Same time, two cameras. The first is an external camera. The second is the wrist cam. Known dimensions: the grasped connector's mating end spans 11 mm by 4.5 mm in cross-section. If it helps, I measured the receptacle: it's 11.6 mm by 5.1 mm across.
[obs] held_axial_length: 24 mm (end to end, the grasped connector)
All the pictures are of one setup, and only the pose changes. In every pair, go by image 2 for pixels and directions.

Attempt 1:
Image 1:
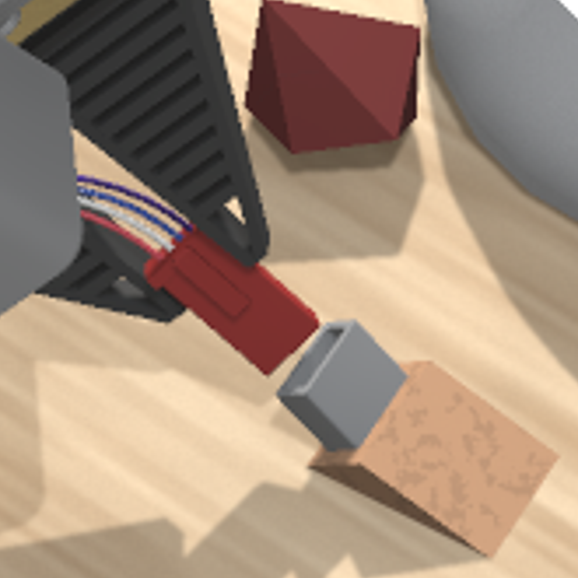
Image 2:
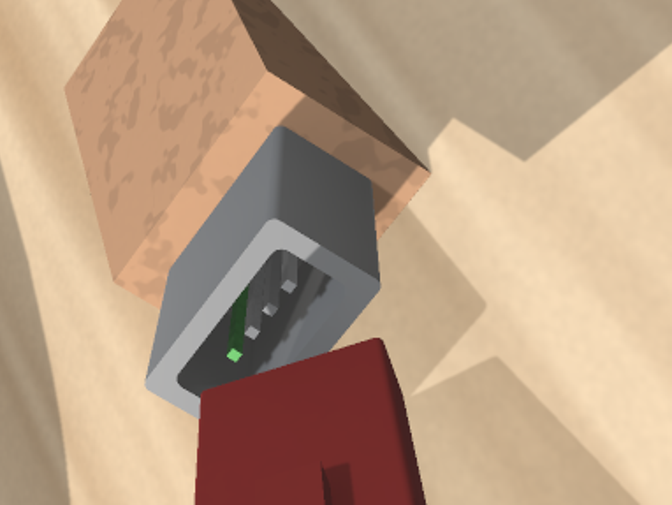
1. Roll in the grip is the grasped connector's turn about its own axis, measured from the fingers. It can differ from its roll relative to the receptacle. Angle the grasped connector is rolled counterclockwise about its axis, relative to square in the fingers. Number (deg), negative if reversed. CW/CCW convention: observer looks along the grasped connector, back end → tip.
19

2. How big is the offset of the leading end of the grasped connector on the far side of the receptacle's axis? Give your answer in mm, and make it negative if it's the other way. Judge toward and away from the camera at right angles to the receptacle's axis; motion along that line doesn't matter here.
1.8
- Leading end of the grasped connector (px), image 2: (301, 393)
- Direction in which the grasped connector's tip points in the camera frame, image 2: [0.00, -0.26, 0.97]

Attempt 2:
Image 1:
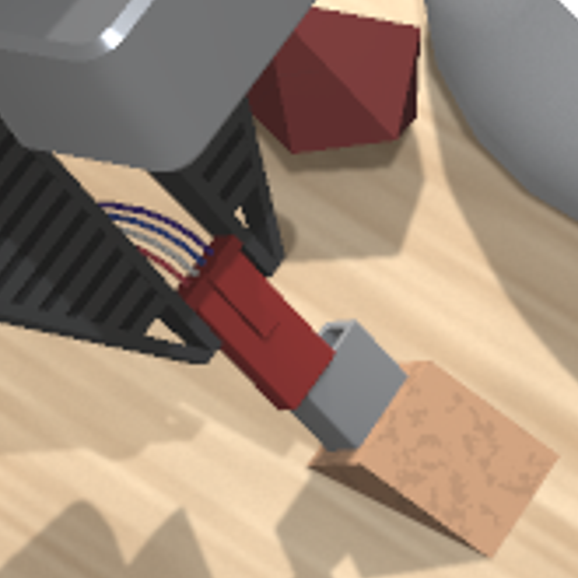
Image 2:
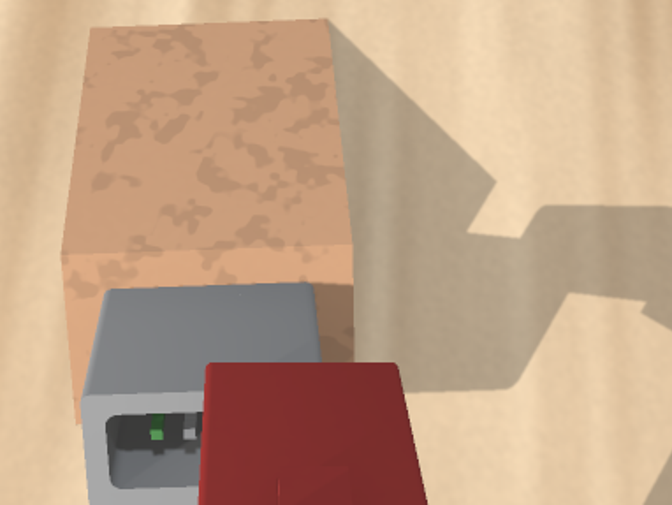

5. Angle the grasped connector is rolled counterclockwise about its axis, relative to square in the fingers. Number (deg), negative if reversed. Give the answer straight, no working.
0

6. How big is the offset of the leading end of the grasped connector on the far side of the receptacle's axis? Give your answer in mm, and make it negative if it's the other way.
-4.2
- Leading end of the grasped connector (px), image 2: (301, 393)
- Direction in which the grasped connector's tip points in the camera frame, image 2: [0.00, -0.26, 0.97]

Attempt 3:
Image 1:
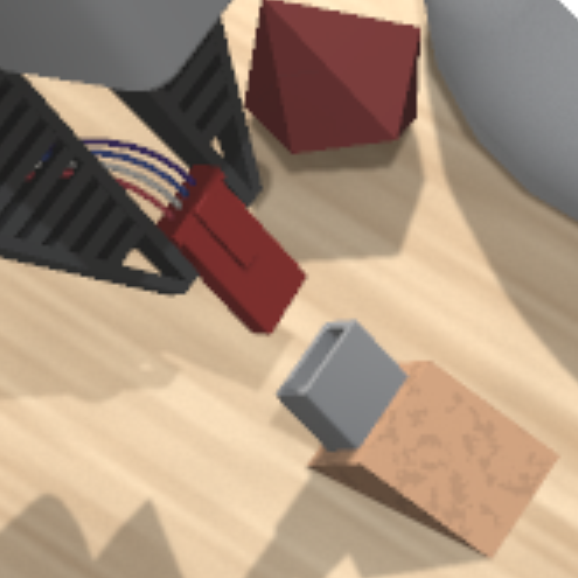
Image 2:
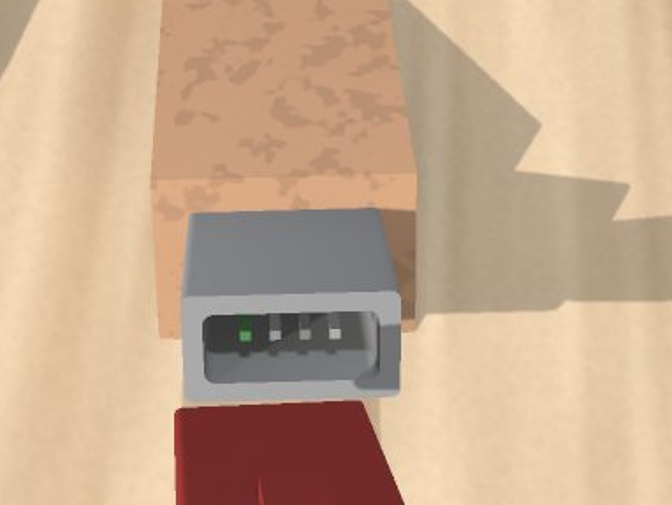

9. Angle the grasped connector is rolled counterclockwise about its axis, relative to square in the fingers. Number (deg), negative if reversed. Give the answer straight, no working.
0

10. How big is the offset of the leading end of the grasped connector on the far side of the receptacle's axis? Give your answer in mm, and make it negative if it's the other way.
-0.1
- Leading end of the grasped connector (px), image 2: (269, 439)
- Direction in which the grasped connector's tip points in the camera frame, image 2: [-0.08, -0.08, 0.99]

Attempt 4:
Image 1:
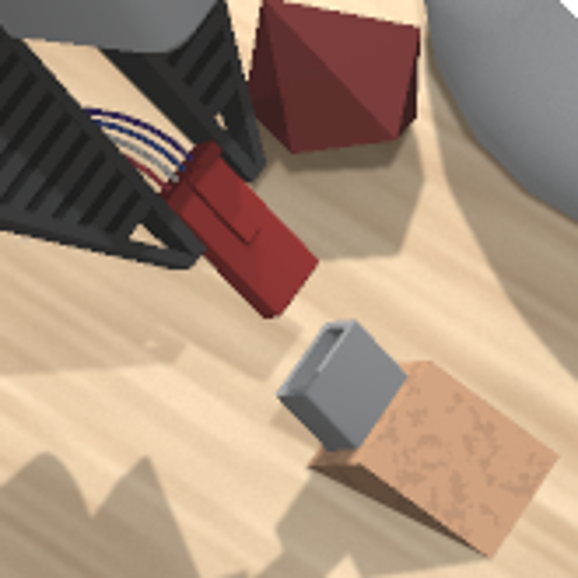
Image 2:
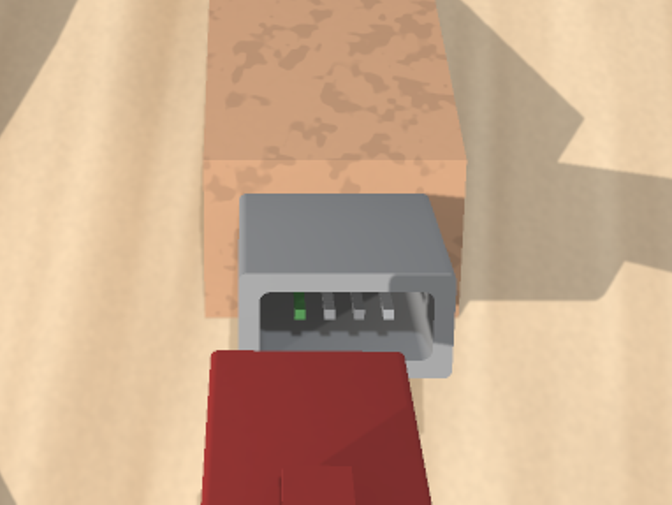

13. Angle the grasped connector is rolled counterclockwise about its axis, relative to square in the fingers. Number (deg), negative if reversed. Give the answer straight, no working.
0

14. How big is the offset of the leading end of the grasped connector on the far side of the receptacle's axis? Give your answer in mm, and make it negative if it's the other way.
-3.3
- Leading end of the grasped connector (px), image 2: (306, 381)
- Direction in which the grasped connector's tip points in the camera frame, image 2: [0.01, -0.31, 0.95]

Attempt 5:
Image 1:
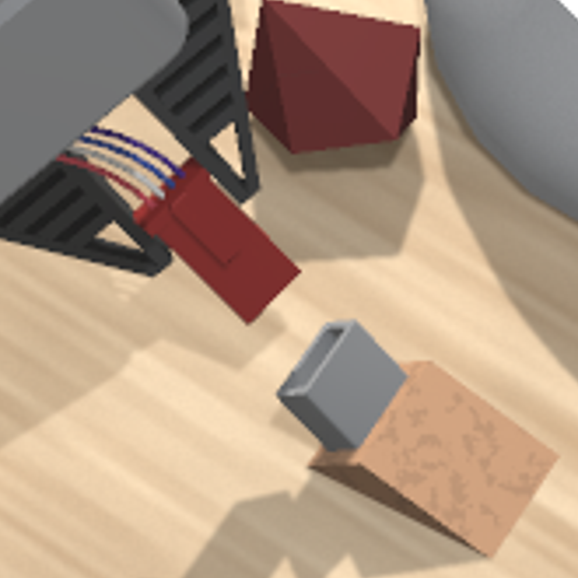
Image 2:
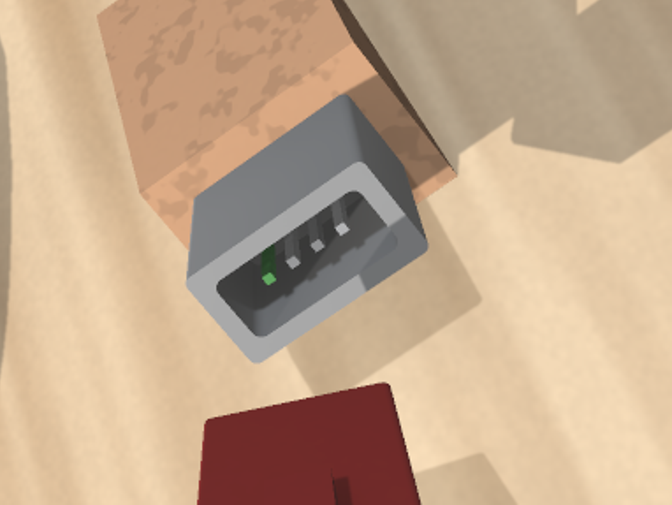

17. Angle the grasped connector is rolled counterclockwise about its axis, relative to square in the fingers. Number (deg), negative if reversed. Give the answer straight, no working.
13

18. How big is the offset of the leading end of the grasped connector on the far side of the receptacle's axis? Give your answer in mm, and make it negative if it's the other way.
5.4
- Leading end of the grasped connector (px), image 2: (303, 434)
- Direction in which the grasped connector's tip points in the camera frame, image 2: [0.01, -0.09, 1.00]

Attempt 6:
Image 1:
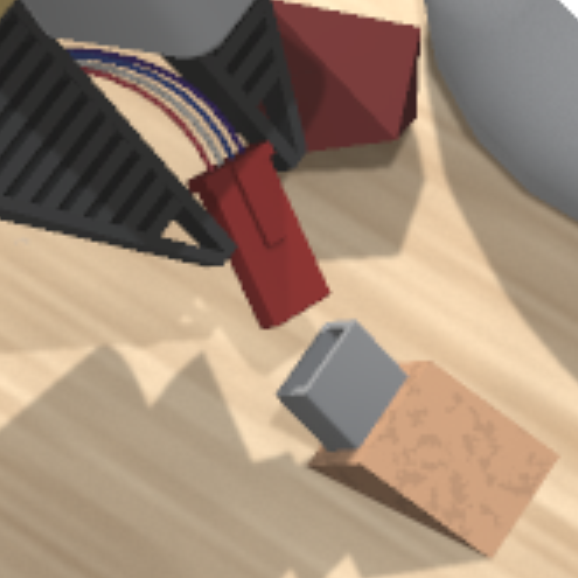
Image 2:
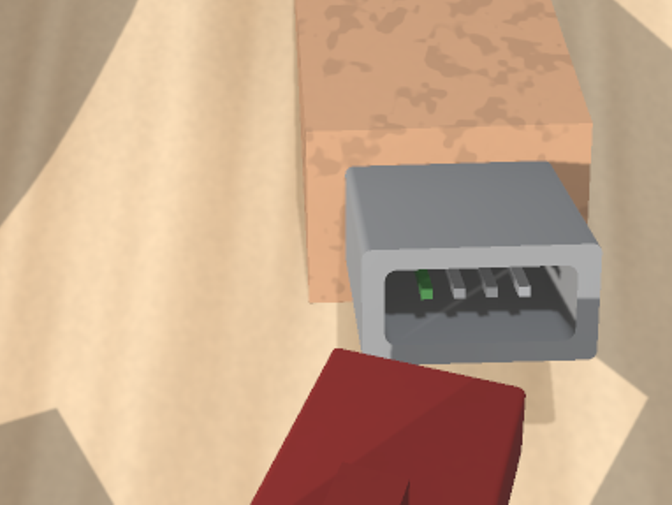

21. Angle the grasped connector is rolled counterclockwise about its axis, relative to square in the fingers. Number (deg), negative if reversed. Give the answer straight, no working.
0

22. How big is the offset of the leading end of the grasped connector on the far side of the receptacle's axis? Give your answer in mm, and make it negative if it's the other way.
1.3
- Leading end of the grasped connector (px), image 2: (425, 398)
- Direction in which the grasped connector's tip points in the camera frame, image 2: [0.36, -0.27, 0.89]
